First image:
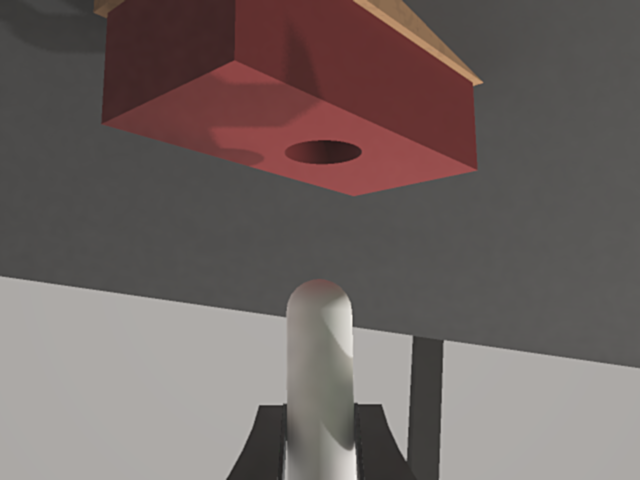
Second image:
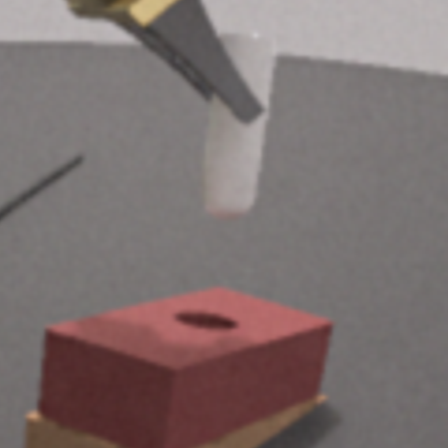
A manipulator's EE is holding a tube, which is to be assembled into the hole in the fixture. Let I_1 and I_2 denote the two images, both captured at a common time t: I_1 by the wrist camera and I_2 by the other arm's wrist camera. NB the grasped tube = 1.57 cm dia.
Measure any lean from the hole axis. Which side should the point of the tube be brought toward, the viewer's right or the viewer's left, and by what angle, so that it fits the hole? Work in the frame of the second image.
The viewer's left, 2.2°
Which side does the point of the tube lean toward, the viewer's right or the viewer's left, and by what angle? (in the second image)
The viewer's right, 2.2°
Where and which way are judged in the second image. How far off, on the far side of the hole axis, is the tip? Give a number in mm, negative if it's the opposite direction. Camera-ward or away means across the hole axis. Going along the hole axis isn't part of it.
-1.3
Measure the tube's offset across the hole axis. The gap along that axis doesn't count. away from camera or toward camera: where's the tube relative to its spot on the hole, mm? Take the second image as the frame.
toward camera, 1.3 mm
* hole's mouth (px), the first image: x=323, y=153
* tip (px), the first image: x=318, y=280
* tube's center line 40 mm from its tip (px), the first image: x=321, y=453
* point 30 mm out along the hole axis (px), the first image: x=324, y=271
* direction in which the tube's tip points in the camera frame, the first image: [-0.01, -0.98, 0.20]
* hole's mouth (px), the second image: x=205, y=320
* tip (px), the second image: x=224, y=217
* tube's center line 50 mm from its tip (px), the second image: x=247, y=48
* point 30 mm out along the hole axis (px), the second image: x=221, y=223
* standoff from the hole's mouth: 32.1 mm
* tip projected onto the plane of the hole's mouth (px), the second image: x=207, y=321
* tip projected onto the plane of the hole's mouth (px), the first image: x=317, y=153
